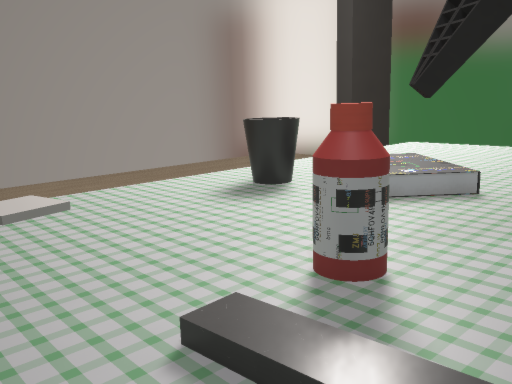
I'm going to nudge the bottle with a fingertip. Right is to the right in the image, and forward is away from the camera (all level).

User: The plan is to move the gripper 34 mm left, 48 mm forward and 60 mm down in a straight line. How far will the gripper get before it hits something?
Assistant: About 48 mm
